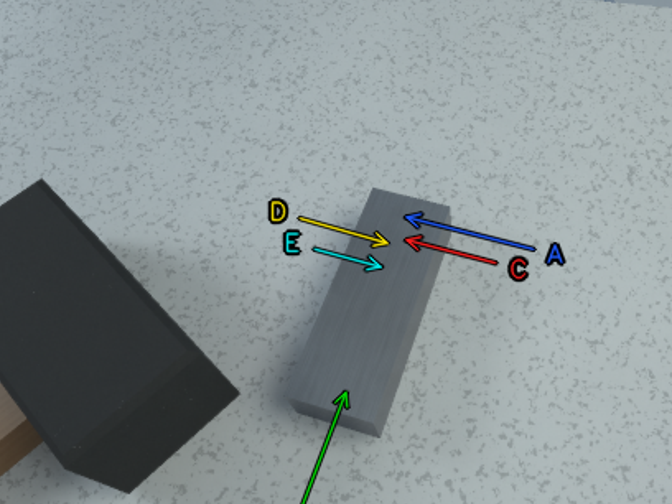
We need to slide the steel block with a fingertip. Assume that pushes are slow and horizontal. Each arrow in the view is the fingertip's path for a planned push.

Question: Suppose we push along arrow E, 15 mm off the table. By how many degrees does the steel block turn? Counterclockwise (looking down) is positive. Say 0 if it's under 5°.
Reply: -25
